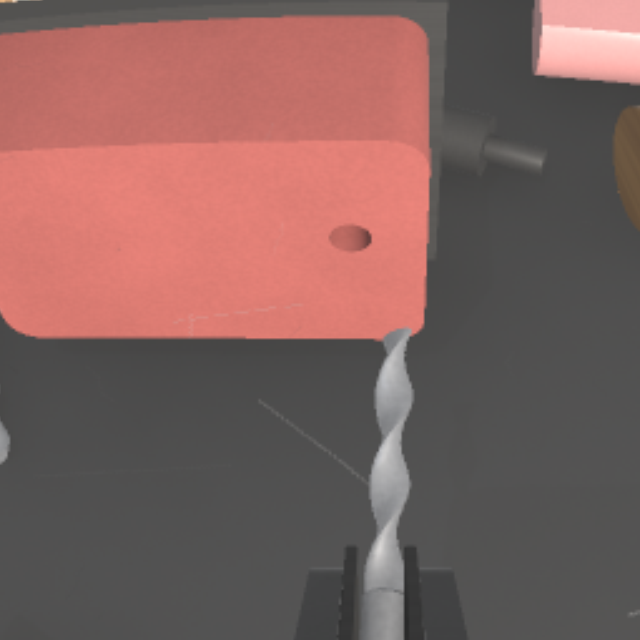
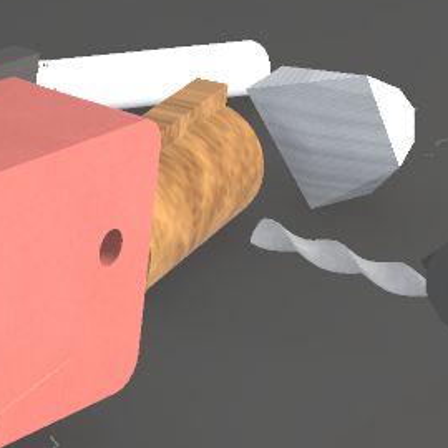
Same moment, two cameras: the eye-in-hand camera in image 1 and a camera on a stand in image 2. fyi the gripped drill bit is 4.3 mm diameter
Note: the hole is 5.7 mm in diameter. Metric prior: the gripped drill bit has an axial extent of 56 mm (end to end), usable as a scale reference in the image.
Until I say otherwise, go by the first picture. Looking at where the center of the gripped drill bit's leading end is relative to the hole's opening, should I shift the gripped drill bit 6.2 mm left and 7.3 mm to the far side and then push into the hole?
Yes. It's already straight, so go ahead.
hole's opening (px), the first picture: (350, 238)
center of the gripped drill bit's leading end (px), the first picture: (397, 335)
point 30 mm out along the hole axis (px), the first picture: (339, 438)
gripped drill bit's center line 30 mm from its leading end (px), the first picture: (384, 583)
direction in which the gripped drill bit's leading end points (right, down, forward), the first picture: [0.05, -0.86, 0.51]
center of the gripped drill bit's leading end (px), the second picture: (258, 230)
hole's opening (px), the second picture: (110, 247)
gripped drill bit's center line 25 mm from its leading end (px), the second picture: (411, 282)
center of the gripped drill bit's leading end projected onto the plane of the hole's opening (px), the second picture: (141, 192)
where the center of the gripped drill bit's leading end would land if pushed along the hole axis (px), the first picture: (399, 204)
